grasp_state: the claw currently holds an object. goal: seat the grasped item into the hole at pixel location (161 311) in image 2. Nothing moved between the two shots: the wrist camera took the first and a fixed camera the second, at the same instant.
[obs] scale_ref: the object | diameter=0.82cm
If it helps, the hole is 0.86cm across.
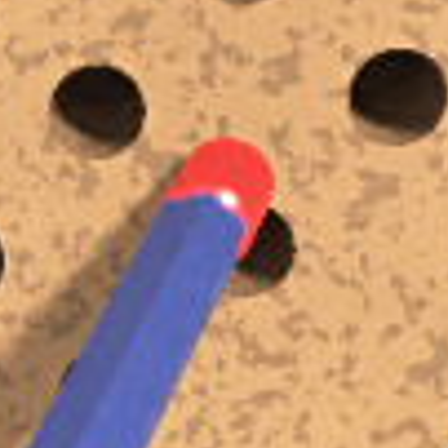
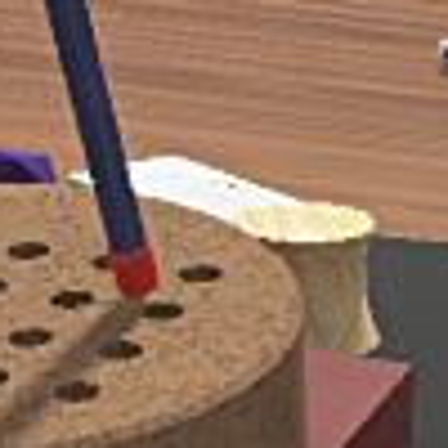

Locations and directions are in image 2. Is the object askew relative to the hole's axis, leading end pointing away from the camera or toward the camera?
away
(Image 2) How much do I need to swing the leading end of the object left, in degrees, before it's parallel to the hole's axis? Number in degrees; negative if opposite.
9
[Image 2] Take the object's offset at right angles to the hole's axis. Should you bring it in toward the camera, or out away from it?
In toward the camera
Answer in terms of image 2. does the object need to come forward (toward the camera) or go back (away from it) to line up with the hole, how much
forward, 6.3 mm
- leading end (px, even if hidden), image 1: (230, 175)
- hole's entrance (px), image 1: (247, 250)
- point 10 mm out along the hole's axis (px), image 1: (251, 275)
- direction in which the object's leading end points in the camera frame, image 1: [0.37, -0.53, 0.76]
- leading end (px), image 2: (139, 286)
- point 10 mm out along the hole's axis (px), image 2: (159, 262)
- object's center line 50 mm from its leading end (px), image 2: (86, 83)
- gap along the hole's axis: 2.5 mm
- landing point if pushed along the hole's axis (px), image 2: (140, 299)
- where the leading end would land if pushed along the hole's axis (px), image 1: (229, 170)
